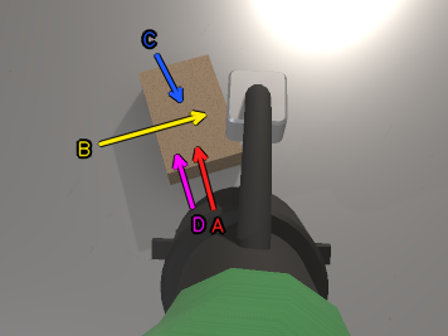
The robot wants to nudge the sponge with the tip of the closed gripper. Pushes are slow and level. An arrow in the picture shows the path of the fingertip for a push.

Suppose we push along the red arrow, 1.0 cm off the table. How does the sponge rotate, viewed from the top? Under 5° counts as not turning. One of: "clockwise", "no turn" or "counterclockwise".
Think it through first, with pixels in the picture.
The push goes from (213, 208) to (197, 149).
In the picture, it goes mostly up.
The center of mass is at (189, 118).
The push's line passes through the center of mass.
Pushing up, through the center of mass, slides it with almost no turn.
Answer: no turn
